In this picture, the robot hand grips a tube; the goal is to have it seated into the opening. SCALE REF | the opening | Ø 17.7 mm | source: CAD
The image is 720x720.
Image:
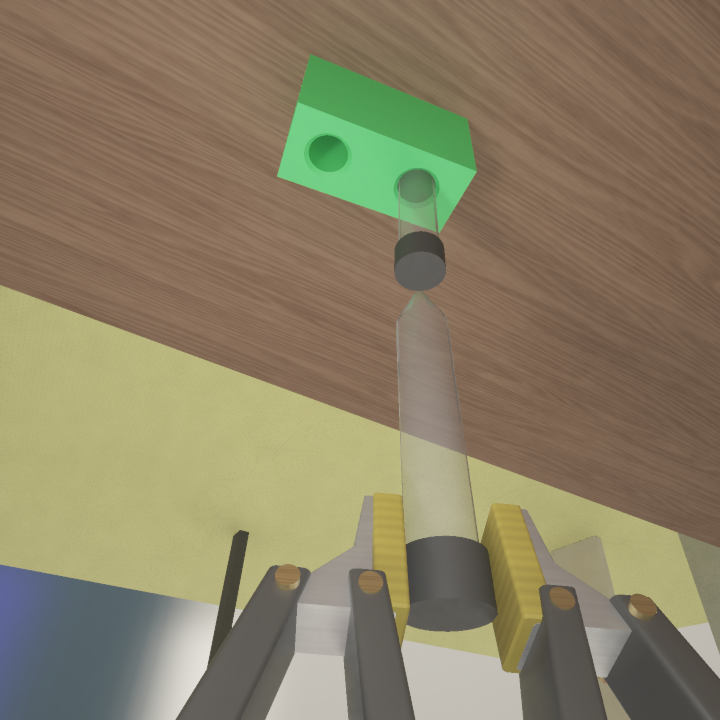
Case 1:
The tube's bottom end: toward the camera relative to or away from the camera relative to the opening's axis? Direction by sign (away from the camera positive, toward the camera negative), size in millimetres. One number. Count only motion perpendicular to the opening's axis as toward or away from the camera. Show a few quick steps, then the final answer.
Tip at [419, 296], opening at [328, 156]
Gap along the axis ≈ 83.3 mm
Pushed straight in, it lands at [414, 166]
Its miss has a component of 5.1 px away from the camera
Scale that way ≈ 2.08 px/mm
Offset = 5.1 / 2.08 = 2.5 mm
So: 2.5
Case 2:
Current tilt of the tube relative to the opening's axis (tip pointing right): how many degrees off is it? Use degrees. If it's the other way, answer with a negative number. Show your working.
Tip at [419, 296]
50 mm back along its center line: [429, 409]
If it were straight, that would be at [424, 418]
The difference has a component of 3.2 px right
At about 3.54 px/mm, that's 3.2 / 3.54 = 0.9 mm
Its tail end leans asin(0.9 / 50) = 1° that way, so its tip points left
So: -1
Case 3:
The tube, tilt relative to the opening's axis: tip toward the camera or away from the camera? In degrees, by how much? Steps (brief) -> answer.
If it were straight, the tube would be seen about 44° from end-on
It's seen about 39° from end-on
Its tail end leans 44 - 39 = 5° toward the camera, so its tip points away from the camera
So: Away, 5°
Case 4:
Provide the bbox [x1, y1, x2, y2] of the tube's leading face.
[413, 291, 425, 300]
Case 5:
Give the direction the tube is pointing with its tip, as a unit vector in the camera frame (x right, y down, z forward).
[0.03, -0.72, 0.70]
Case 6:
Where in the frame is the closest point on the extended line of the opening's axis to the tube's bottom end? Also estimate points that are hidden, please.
[307, 284]
